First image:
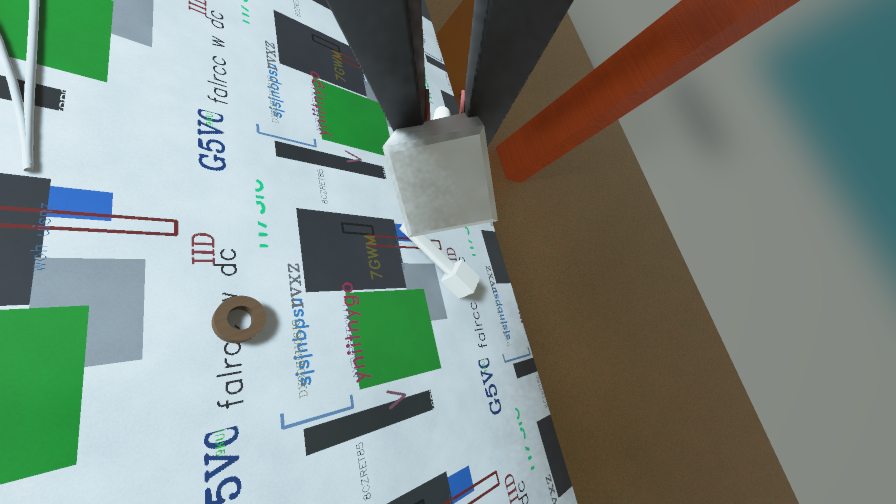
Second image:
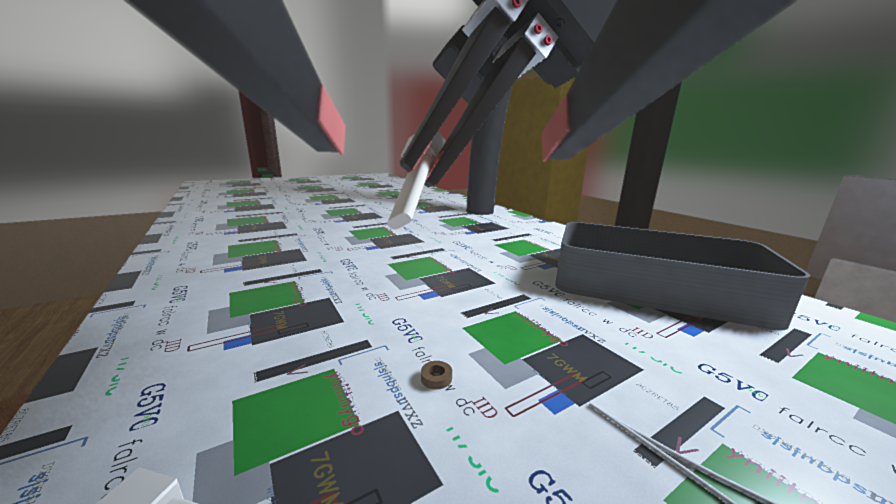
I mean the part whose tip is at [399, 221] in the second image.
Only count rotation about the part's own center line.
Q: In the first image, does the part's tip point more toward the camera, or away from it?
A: away
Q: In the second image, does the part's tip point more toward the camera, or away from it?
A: toward
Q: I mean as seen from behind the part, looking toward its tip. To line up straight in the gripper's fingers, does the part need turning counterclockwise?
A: no
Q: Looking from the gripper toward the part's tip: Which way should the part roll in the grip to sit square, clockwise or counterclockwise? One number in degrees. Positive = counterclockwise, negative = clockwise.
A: -13
